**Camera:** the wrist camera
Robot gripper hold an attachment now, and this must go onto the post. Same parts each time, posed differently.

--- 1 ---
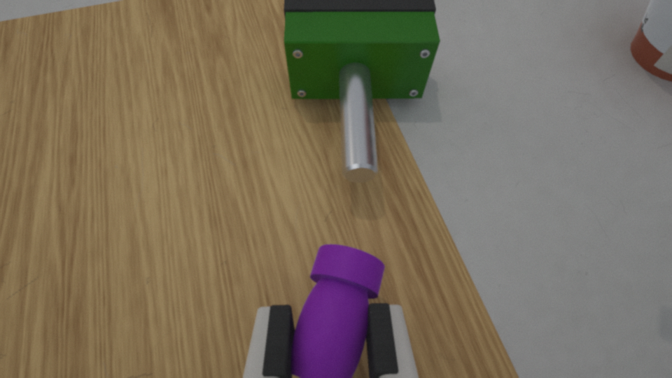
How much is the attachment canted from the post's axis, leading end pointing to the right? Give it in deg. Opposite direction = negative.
17

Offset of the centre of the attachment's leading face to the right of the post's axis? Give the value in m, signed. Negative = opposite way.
-0.0046

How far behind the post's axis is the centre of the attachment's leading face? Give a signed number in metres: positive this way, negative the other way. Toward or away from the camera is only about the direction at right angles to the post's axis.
-0.0015
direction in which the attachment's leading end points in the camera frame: [0.28, -0.86, 0.43]

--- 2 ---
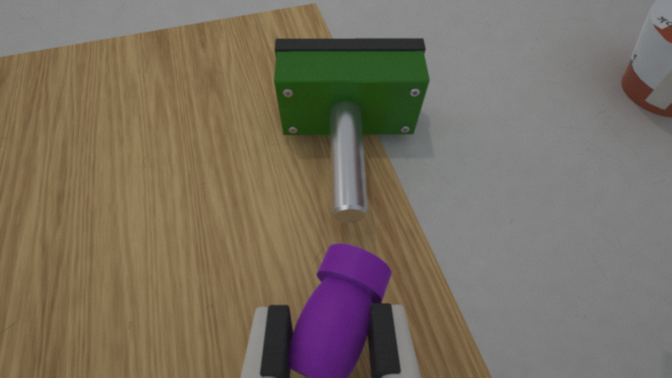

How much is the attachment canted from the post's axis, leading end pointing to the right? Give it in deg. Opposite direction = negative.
24

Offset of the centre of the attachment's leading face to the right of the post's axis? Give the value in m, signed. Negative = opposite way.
0.0028

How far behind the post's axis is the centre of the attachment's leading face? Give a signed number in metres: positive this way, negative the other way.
-0.0033
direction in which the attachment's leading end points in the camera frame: [0.39, -0.79, 0.47]

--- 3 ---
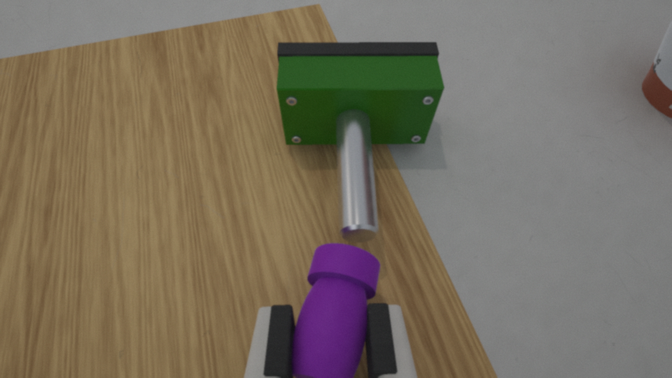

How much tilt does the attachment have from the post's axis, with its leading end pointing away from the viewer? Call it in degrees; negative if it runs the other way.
4

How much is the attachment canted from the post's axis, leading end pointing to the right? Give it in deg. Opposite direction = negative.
14

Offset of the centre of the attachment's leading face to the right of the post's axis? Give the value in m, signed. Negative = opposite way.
-0.0045

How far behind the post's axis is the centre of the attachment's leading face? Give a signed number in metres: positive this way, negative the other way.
0.0038
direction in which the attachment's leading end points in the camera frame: [0.23, -0.80, 0.55]

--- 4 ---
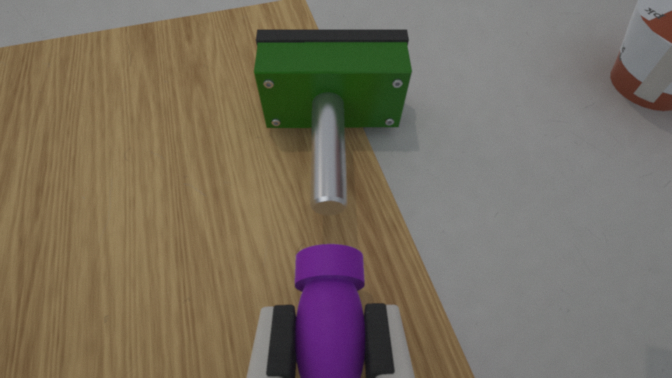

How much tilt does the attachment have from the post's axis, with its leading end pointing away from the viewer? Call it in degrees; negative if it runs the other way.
0

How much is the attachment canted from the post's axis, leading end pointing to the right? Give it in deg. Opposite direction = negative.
0

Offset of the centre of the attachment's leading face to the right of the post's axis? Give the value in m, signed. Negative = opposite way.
0.0000

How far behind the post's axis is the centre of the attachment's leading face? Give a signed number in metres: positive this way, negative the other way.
0.0000
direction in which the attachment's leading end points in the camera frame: [-0.02, -0.86, 0.52]

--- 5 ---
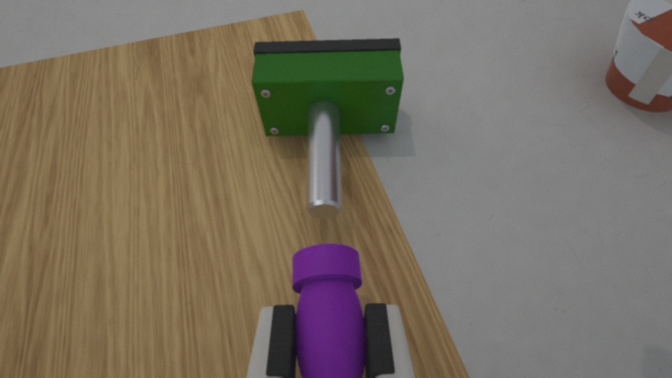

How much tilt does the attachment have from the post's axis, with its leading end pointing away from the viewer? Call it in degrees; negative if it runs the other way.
0

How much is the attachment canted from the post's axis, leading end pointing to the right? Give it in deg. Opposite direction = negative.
-3

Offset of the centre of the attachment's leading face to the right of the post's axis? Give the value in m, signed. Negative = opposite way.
0.0006

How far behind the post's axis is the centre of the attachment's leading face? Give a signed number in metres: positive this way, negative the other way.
-0.0031
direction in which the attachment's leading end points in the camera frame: [-0.07, -0.84, 0.54]

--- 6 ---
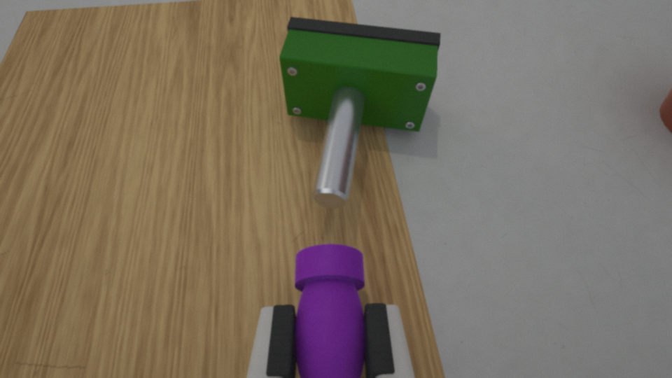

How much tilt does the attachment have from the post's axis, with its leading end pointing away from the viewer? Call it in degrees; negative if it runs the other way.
1

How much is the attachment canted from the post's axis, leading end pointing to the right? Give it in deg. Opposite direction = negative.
-10

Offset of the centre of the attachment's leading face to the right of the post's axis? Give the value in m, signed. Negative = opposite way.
0.0036

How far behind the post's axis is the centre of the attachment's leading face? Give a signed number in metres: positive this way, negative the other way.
0.0010
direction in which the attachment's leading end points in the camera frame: [-0.02, -0.86, 0.52]

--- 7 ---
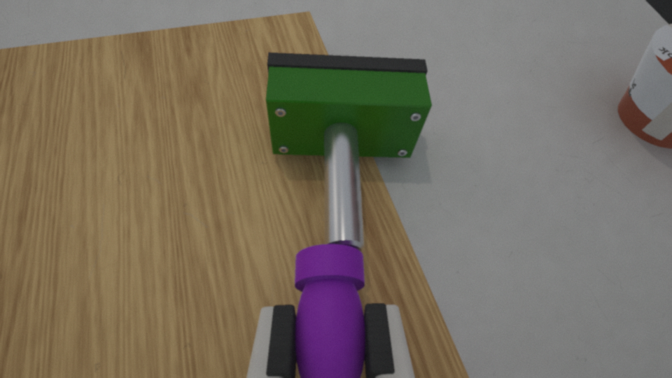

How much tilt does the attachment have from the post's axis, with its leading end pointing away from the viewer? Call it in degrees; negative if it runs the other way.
0

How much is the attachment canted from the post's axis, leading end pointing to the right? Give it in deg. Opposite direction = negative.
0

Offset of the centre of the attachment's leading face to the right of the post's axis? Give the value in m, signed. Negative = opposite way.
-0.0054

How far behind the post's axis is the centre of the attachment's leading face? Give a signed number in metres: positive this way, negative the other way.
-0.0006
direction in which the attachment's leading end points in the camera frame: [-0.02, -0.86, 0.52]

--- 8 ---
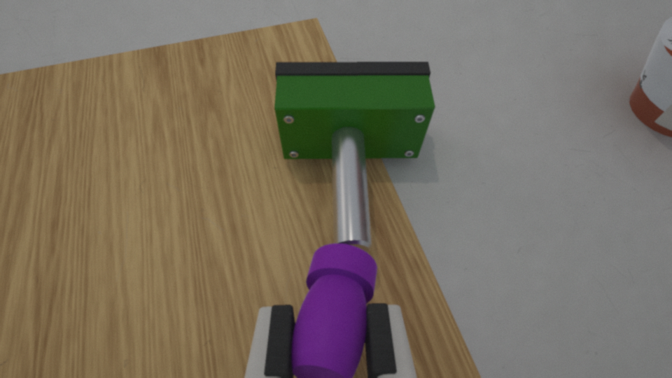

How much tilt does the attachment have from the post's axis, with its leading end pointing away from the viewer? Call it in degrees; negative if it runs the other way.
16

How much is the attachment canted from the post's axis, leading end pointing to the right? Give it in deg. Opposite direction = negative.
12

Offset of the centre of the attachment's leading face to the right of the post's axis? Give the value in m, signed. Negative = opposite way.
-0.0032

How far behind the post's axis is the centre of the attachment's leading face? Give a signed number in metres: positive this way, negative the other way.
-0.0005
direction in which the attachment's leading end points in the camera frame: [0.19, -0.67, 0.71]
